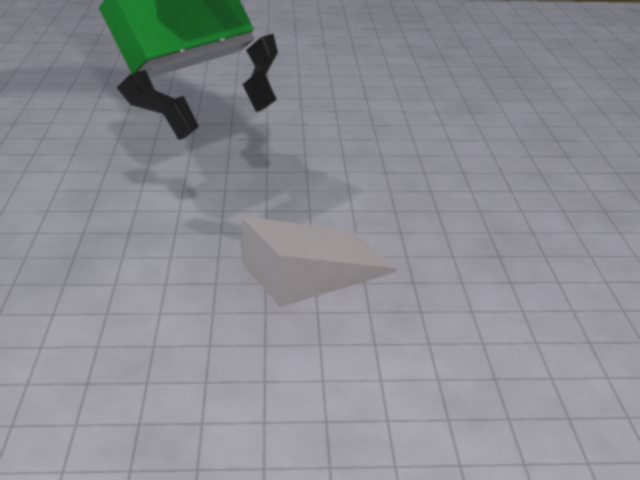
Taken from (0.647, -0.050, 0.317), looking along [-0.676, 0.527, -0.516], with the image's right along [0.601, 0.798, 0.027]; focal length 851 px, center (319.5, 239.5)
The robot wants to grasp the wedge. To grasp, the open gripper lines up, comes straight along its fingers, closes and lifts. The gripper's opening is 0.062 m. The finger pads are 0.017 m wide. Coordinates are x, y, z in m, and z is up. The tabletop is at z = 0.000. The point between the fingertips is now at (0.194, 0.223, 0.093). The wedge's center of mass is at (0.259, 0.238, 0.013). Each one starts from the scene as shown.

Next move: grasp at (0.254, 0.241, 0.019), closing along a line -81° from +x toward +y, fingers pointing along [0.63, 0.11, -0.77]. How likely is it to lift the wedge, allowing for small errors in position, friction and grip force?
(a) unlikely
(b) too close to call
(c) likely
a

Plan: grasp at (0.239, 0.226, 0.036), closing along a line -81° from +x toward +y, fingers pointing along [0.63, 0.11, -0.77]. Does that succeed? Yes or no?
No

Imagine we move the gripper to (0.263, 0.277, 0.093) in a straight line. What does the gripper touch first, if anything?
Nothing

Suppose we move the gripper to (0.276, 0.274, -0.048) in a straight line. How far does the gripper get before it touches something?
About 0.064 m

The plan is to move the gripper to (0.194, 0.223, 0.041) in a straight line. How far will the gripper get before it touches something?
All the way

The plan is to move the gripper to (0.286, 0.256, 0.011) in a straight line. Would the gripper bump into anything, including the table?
Yes
